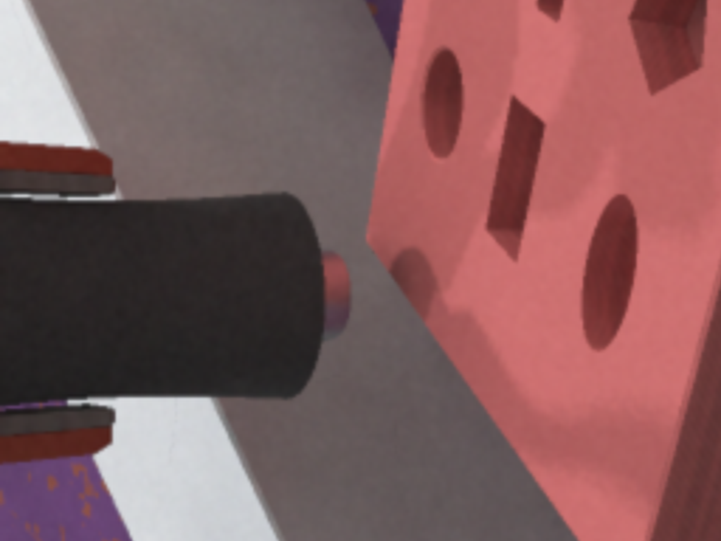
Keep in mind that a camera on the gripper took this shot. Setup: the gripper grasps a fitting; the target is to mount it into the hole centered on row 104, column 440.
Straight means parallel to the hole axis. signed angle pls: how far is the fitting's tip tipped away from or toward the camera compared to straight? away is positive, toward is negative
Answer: +6°
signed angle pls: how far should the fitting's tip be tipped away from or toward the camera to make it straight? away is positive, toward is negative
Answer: -6°
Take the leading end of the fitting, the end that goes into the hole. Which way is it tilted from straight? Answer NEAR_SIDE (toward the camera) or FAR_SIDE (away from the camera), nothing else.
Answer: FAR_SIDE
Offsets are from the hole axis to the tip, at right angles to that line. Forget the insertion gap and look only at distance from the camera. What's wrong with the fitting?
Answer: Too far from the camera.
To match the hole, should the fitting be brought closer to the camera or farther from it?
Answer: Closer
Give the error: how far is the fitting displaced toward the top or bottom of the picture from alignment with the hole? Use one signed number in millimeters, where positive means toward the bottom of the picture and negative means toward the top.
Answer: +25.5 mm
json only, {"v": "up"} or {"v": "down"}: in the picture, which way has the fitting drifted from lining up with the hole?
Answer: {"v": "down"}
